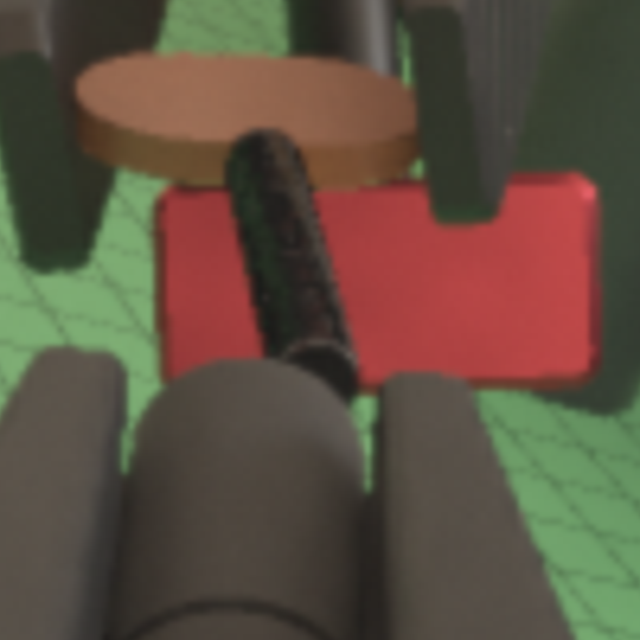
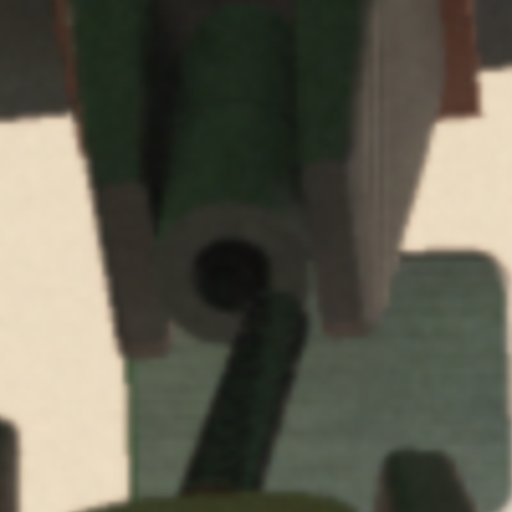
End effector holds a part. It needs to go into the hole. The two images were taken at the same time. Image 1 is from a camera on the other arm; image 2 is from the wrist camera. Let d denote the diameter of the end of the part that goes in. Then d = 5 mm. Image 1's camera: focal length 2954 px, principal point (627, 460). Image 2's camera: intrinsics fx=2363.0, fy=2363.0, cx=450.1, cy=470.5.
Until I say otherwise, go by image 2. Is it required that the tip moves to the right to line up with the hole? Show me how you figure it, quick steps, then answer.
Tip at (277, 320), hole at (232, 275)
Gap along the axis ≈ 6.7 mm
Pushed straight in, it lands at (278, 283)
Its miss has a component of 46.2 px to the right
Scale that way ≈ 13.61 px/mm
Offset = 46.2 / 13.61 = 3.4 mm
Final answer: no
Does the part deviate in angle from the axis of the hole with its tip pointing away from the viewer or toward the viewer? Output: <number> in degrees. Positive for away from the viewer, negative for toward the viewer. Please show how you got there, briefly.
If it were straight, the part would be seen about 24° from end-on
It's seen about 24° from end-on
Its tail end leans 24 - 24 = 0°
Final answer: 0
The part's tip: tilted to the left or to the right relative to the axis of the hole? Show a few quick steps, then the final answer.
Tip at (277, 320)
20 mm back along its center line: (236, 442)
If it were straight, that would be at (274, 448)
The difference has a component of 38.1 px to the left
At about 15.72 px/mm, that's 38.1 / 15.72 = 2.4 mm
Its tail end leans asin(2.4 / 20) = 7° that way, so its tip points to the right
Final answer: right
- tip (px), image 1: (316, 384)
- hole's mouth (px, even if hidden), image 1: (247, 460)
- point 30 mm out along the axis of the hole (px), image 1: (264, 210)
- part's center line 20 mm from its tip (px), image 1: (279, 230)
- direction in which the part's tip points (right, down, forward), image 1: [0.20, 0.46, -0.86]
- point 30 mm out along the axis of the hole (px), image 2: (220, 463)
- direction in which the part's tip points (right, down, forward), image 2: [0.06, -0.45, 0.89]
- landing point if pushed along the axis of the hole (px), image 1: (314, 447)
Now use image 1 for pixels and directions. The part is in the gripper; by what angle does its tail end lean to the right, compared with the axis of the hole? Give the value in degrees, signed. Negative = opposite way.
-7
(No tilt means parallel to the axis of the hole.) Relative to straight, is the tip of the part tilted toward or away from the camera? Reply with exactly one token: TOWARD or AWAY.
TOWARD
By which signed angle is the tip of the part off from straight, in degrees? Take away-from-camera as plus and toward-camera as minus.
-2°
